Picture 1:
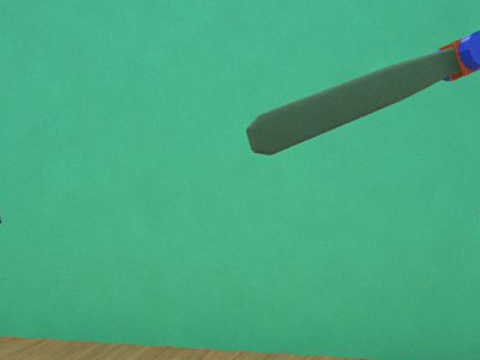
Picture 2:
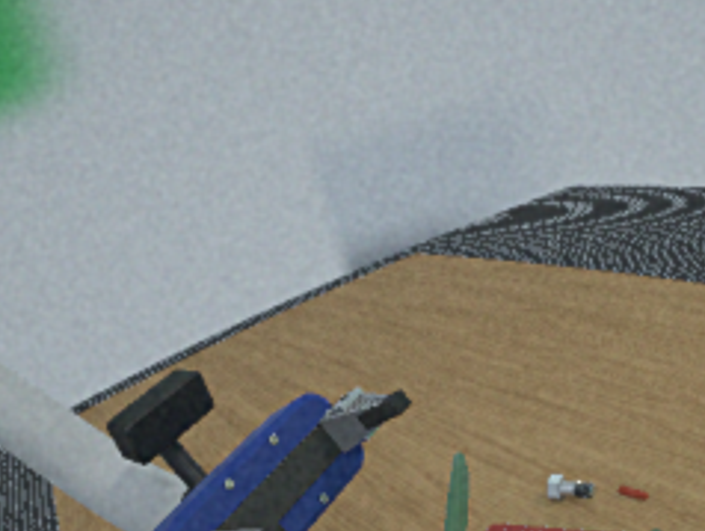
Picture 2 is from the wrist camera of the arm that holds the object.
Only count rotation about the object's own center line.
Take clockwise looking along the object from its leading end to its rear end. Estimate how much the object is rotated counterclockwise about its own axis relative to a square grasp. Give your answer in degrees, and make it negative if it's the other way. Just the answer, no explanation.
-13
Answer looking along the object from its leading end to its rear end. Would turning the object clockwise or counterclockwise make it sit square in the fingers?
counterclockwise
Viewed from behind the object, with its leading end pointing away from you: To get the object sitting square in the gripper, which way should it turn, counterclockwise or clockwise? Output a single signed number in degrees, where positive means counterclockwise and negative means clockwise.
-13
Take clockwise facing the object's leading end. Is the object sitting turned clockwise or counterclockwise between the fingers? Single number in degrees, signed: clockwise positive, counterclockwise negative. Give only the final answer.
13
